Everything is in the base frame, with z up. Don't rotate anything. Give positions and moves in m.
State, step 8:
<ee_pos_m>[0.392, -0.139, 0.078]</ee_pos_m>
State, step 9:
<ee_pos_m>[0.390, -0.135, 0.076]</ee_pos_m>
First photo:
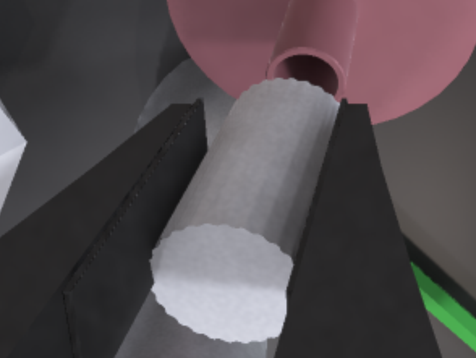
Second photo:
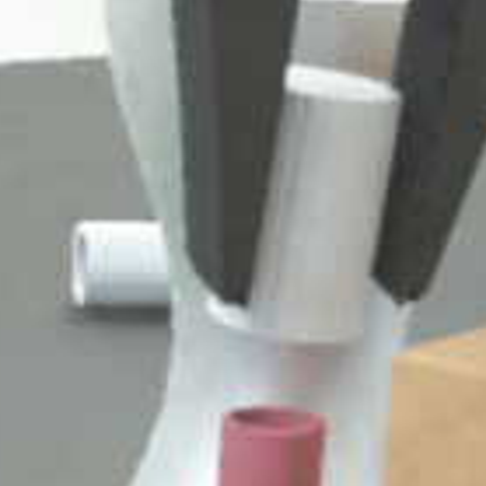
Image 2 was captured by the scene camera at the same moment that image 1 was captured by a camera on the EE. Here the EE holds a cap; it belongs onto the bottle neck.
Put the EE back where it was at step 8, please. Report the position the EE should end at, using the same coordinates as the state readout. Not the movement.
[0.392, -0.139, 0.078]
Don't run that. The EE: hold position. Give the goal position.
[0.390, -0.135, 0.076]
